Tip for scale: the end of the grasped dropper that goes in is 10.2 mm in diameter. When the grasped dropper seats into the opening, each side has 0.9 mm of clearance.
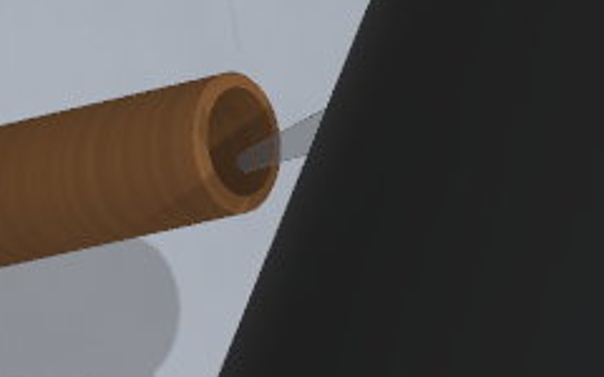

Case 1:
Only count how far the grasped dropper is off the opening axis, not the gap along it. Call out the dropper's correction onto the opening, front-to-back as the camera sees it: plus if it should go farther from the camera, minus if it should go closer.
+3.2 mm

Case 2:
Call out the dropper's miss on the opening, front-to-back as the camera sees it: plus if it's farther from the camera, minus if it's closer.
-3.2 mm

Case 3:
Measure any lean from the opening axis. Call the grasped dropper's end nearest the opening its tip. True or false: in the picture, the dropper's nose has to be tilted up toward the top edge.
True

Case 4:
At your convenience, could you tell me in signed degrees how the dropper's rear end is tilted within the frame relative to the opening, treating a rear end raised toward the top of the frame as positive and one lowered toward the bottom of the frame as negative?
+8°

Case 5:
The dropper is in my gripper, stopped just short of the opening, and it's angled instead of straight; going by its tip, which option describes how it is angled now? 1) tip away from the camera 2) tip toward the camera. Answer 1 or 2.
1

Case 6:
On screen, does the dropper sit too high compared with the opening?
No

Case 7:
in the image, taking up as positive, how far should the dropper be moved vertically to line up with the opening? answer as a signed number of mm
+2.3 mm
